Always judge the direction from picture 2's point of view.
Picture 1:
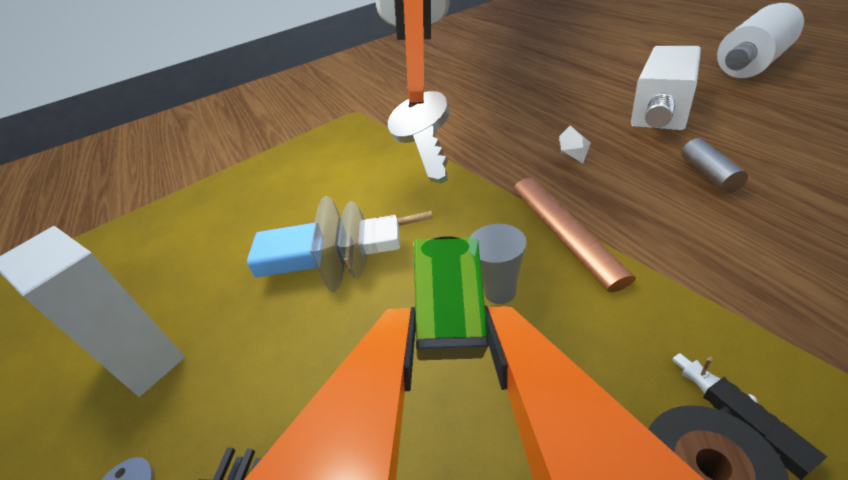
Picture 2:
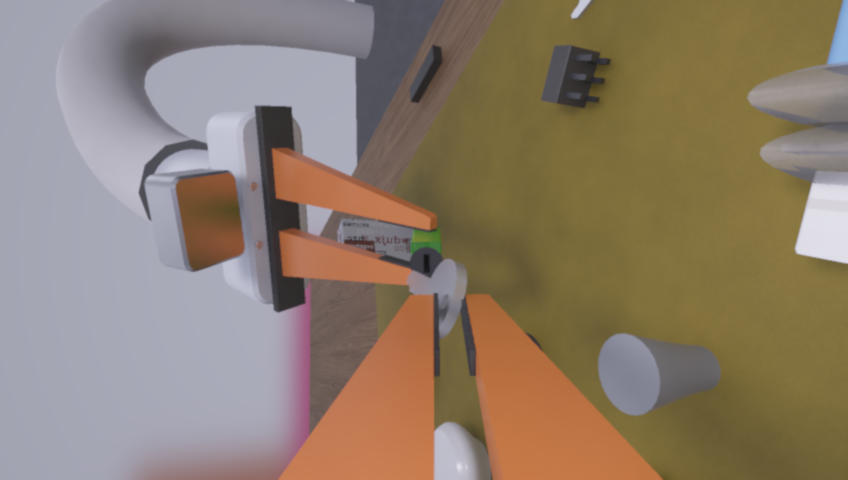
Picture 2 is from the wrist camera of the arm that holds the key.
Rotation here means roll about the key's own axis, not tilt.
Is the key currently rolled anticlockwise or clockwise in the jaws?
Clockwise

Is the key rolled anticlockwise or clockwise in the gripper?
Clockwise
